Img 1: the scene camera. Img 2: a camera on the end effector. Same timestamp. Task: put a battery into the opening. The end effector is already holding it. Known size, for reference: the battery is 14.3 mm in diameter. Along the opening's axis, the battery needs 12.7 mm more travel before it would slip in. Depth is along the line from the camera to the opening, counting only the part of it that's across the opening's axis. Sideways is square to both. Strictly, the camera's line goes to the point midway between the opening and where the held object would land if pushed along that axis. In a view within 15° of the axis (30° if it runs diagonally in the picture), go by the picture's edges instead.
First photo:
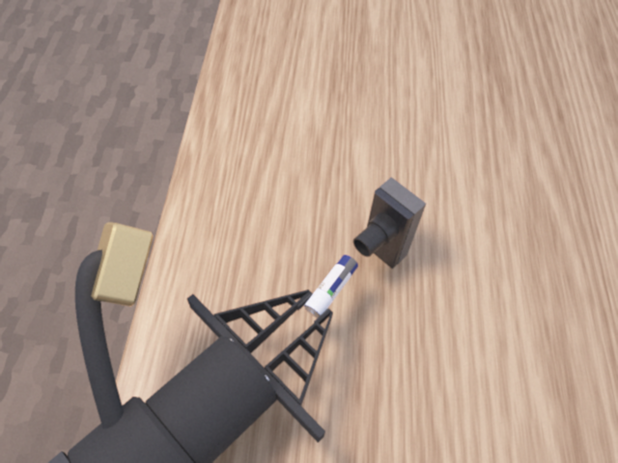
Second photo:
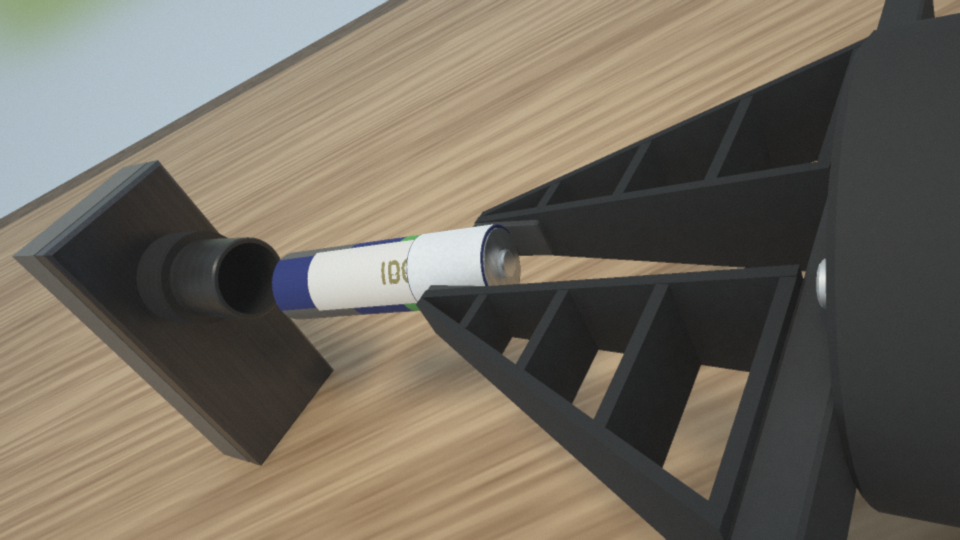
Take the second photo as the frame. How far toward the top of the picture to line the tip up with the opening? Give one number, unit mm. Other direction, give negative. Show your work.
Tip at [296, 286], opening at [250, 278]
Gap along the axis ≈ 12.7 mm
Pushed straight in, it lands at [262, 285]
Its miss has a component of 6.6 px toward the bottom of the picture
Scale that way ≈ 4.51 px/mm
Offset = 6.6 / 4.51 = 1.5 mm
Answer: +1.5
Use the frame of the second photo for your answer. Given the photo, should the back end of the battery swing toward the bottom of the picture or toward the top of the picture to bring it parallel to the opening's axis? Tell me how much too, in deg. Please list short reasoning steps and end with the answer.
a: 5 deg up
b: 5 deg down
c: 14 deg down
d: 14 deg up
Tip at [296, 286]
50 mm back along its center line: [502, 264]
If it were straight, that would be at [478, 290]
The difference has a component of 27.1 px toward the top of the picture
At about 5.85 px/mm, that's 27.1 / 5.85 = 4.6 mm
Its back end leans asin(4.6 / 50) = 5° that way, so its tip points toward the bottom of the picture
Answer: b
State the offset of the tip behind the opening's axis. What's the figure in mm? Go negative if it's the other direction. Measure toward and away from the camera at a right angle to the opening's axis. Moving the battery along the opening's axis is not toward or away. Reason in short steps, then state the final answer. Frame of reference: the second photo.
The second photo: tip at [296, 286], opening at [250, 278]
The first photo: tip at [350, 260], opening at [361, 247]
Let g be the gap along the axis, d the offset away from the second photo's camera, and s the offset downward in the second photo
s ≈ 1.5 mm
In the second photo it looks 9.3 mm out along the axis: 0.54 g + 0.84 d - 0.01 s = 9.3
In the first photo it looks 12.6 mm out along the axis: 0.9 g + 0.2 d + 0.39 s = 12.6
Solving: g = 12.7 mm, d = 2.9 mm
Answer: +2.9
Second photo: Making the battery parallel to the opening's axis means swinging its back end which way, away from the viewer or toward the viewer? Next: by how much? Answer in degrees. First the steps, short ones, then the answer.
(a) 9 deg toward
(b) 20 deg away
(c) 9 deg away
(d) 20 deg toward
Tip at [296, 286]
50 mm back along its center line: [502, 264]
If it were straight, that would be at [478, 290]
The difference has a component of 27.3 px away from the viewer
At about 3.65 px/mm, that's 27.3 / 3.65 = 7.5 mm
Its back end leans asin(7.5 / 50) = 9° that way, so its tip points toward the viewer
Answer: a
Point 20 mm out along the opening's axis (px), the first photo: [343, 264]
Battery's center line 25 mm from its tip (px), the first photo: [331, 285]
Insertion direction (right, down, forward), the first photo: [0.71, -0.59, 0.39]
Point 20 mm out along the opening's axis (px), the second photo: [306, 279]
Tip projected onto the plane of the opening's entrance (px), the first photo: [362, 250]
